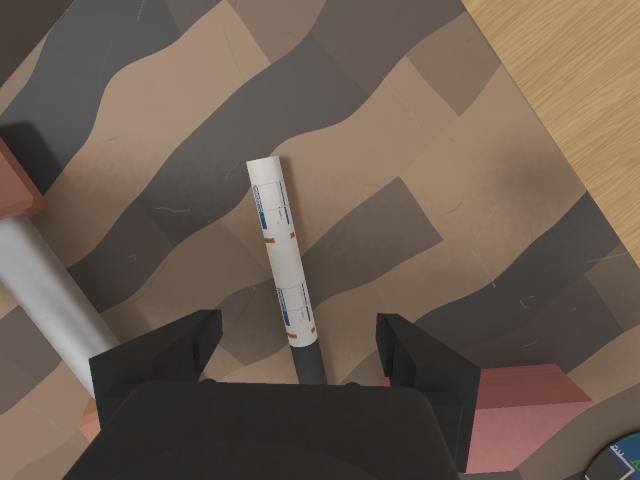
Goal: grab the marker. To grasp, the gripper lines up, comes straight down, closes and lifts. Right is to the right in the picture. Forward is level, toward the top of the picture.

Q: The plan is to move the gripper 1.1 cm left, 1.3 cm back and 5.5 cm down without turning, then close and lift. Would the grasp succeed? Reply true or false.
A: true

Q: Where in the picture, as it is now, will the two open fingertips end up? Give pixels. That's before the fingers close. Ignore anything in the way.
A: (233, 296) and (342, 298)

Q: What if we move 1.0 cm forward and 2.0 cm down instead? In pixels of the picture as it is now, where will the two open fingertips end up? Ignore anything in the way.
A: (233, 279) and (370, 282)

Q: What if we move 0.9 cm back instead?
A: (224, 342) and (375, 346)

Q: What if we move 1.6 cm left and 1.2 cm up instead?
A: (169, 336) and (335, 340)
